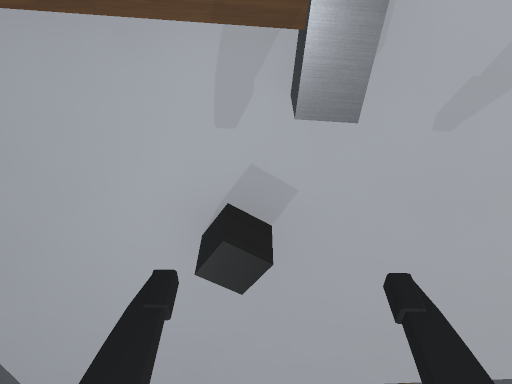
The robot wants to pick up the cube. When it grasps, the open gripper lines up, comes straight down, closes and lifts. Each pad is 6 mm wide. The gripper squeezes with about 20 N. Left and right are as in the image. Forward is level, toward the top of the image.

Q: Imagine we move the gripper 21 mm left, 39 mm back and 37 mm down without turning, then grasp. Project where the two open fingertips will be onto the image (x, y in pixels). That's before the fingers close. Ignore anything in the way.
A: [162, 270] and [311, 272]

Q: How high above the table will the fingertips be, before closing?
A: 12 mm

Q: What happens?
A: It slips out as the fingers close.

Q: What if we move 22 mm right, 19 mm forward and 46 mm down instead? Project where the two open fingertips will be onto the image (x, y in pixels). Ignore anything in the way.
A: [239, 173] and [413, 175]

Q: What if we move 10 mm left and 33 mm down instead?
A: [169, 220] and [342, 223]

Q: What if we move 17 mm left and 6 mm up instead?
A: [130, 289] and [344, 293]
